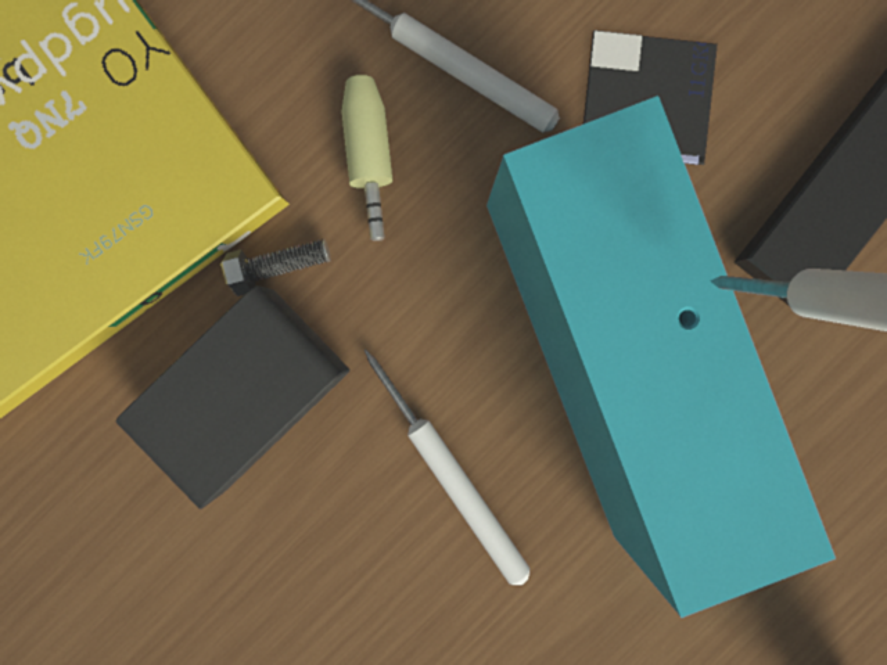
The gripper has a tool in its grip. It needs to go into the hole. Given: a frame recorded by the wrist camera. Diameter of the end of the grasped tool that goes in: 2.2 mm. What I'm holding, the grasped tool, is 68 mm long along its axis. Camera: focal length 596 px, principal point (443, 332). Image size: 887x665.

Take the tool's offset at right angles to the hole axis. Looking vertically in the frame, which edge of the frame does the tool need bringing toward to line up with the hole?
The bottom edge
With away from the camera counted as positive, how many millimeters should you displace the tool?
-1.6 mm
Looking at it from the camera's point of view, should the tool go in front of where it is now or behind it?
front
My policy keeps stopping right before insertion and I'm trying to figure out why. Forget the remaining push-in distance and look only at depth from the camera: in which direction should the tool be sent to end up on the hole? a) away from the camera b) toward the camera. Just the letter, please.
b
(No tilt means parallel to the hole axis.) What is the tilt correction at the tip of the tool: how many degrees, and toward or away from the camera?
5° away from the camera
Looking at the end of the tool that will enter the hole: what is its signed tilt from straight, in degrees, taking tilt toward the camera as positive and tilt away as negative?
5°
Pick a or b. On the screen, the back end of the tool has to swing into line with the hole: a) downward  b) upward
b
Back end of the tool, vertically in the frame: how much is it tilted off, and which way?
9°, down
